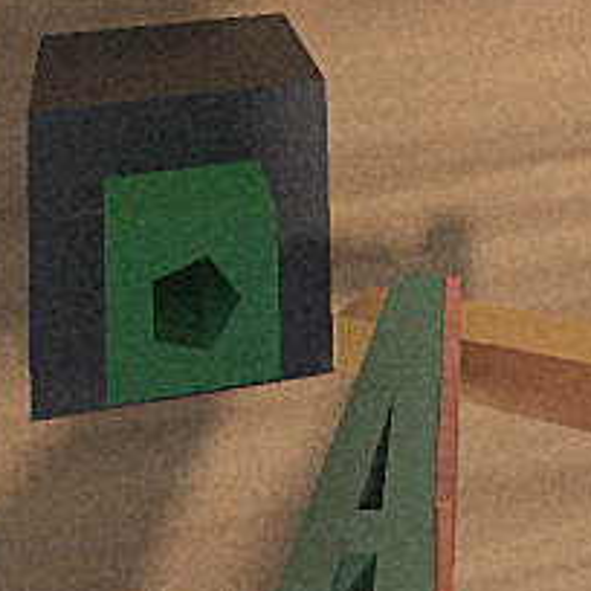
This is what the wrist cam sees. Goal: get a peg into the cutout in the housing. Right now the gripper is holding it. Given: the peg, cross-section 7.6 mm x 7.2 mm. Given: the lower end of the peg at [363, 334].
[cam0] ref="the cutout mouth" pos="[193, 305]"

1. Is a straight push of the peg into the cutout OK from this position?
No. Tilt the peg's back end 27 deg to the left and 4 deg further from the camera, pivoting on its leading end. Shift the peg 13.9 mm to the left and 4.6 mm nearer to the camera. Then guide it straight in.
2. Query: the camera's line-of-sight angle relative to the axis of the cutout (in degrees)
21 deg
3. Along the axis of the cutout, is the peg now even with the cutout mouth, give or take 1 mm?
no
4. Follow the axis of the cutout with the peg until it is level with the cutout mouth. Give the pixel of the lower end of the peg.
[345, 291]
